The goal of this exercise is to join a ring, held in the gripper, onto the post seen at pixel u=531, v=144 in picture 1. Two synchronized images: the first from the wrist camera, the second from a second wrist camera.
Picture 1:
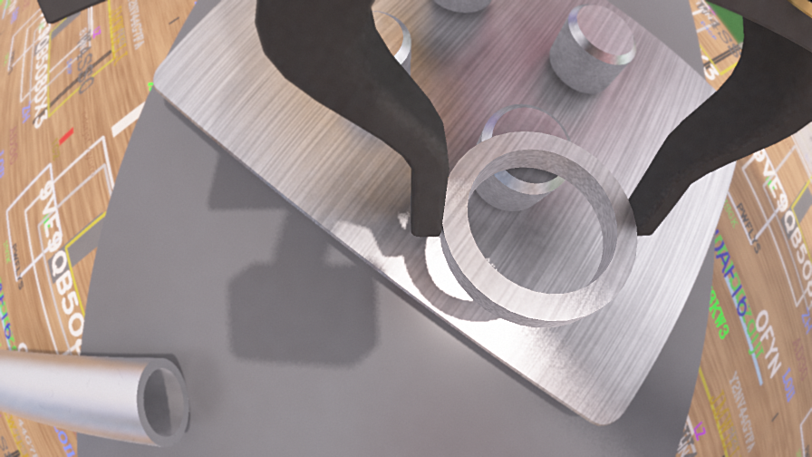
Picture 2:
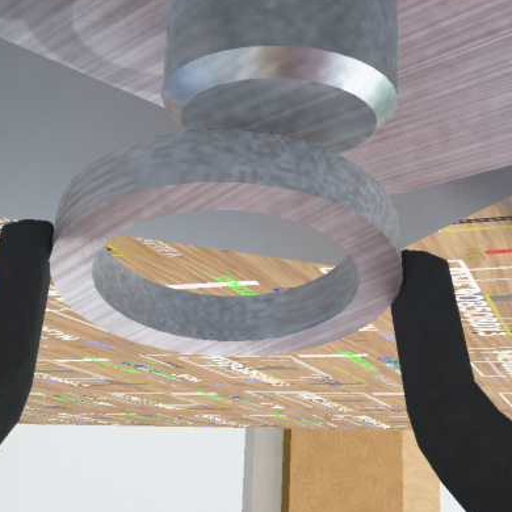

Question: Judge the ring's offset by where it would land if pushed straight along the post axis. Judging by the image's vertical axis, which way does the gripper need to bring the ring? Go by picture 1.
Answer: Up

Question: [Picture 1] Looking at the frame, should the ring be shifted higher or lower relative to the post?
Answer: Higher

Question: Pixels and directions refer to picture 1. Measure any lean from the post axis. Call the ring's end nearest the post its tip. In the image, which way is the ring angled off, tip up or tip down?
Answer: Tip down

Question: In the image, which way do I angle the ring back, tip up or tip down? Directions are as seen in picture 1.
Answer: Tip up

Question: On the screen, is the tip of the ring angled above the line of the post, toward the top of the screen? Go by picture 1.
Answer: No

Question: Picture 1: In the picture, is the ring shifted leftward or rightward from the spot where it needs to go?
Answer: It's shifted leftward.

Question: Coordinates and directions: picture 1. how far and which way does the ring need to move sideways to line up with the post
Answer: 2 mm right
